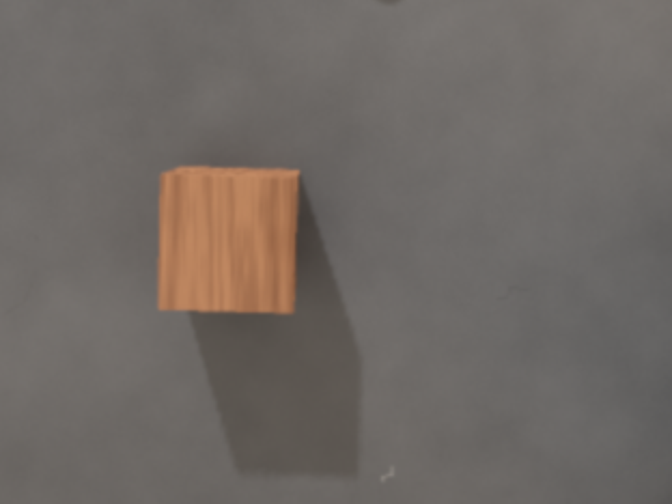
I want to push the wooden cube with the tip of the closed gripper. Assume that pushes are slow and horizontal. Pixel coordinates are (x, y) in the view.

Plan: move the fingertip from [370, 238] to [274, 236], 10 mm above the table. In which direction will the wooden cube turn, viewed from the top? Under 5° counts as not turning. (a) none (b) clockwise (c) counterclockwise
a
